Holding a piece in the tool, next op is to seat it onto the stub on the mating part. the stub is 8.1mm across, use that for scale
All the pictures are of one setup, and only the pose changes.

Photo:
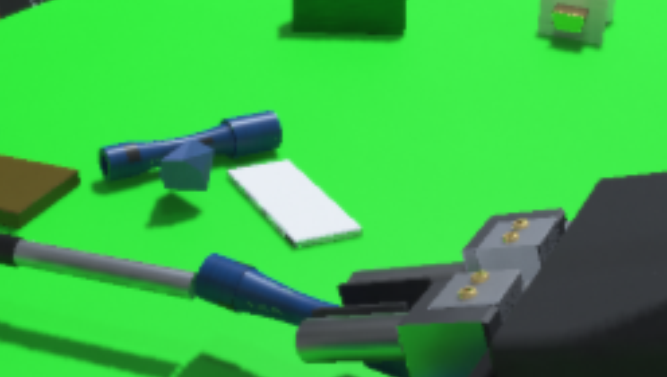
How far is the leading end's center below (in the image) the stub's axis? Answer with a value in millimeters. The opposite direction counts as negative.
-3.5

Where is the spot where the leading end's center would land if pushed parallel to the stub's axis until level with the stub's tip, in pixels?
(200,274)

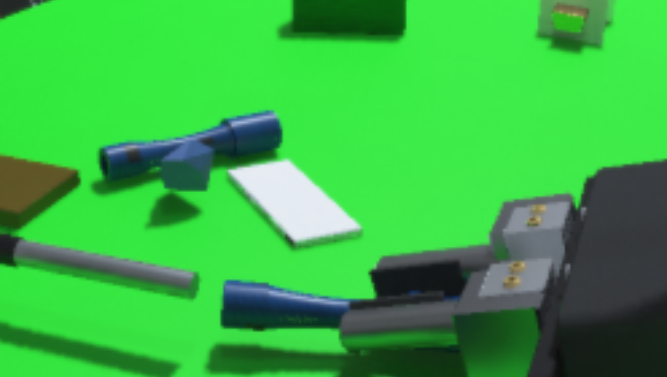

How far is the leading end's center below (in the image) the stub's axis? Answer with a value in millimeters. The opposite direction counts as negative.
3.1

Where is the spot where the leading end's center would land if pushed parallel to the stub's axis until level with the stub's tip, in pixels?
(202,299)

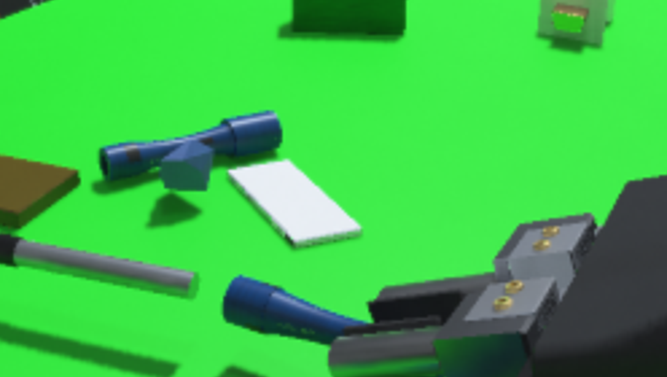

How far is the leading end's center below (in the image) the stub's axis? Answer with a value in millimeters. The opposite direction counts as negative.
1.3

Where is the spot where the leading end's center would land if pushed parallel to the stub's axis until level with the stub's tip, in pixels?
(195,291)

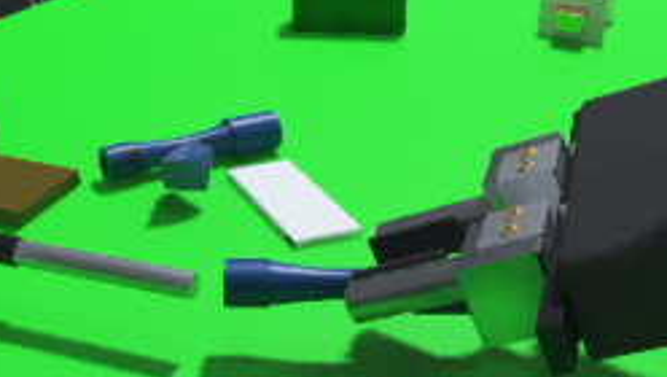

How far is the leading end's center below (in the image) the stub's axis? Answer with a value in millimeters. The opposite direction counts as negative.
-2.5

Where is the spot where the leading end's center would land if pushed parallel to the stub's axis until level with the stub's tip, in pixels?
(199,278)

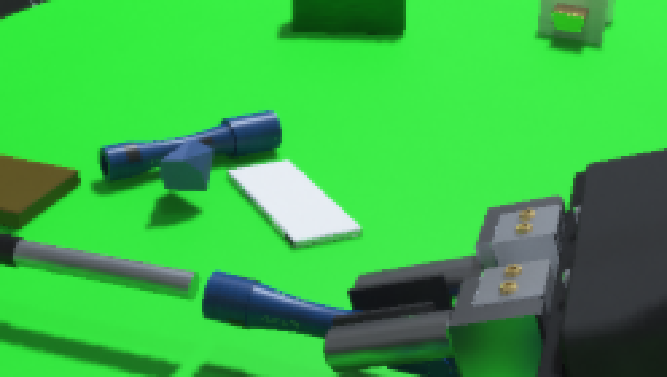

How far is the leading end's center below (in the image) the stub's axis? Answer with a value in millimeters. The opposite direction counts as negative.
1.4

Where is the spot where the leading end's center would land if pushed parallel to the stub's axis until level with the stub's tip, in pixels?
(193,291)

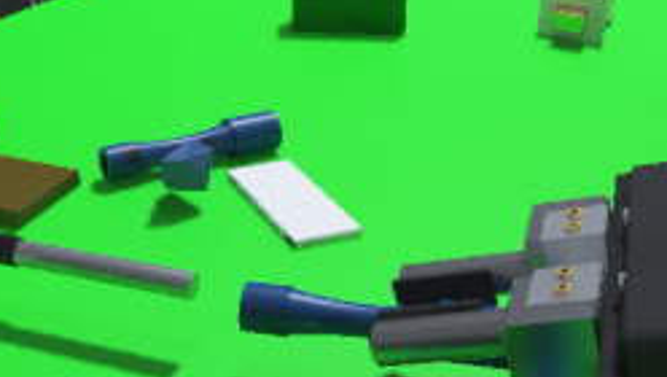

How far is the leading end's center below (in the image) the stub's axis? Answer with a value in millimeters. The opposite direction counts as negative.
2.7

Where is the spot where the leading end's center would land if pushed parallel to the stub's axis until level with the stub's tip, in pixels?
(188,295)

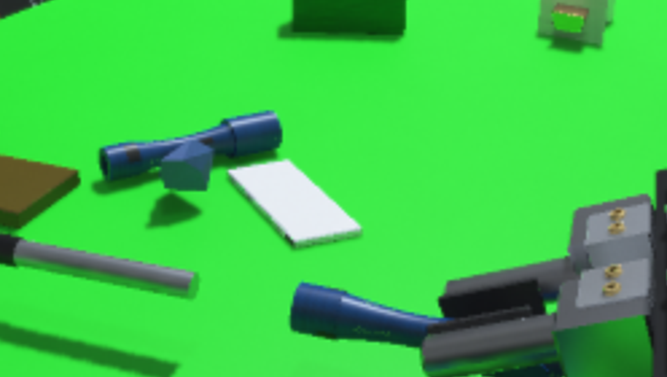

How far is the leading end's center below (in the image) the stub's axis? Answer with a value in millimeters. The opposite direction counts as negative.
0.0

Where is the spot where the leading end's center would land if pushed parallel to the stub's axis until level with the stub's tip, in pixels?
(194,286)

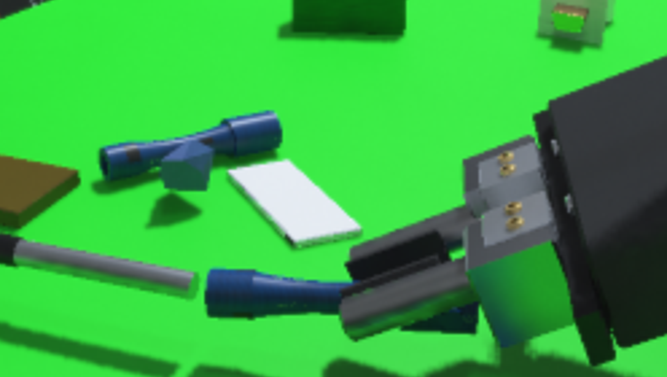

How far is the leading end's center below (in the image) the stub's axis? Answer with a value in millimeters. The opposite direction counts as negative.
1.0

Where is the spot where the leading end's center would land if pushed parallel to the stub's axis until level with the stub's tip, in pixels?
(192,289)
